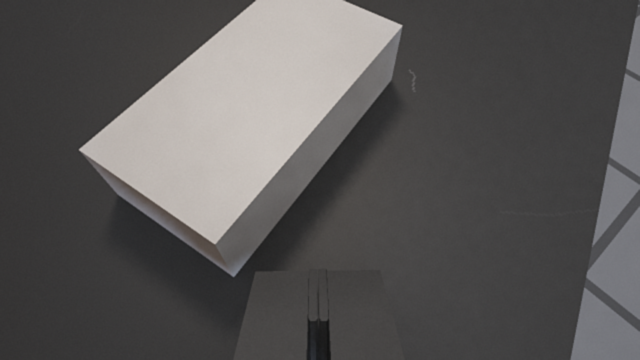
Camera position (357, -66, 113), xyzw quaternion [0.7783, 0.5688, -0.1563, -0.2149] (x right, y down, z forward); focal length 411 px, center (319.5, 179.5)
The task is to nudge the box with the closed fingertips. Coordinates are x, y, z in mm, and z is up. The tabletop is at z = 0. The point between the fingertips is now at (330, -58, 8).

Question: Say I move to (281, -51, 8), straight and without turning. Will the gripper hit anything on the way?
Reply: Yes.
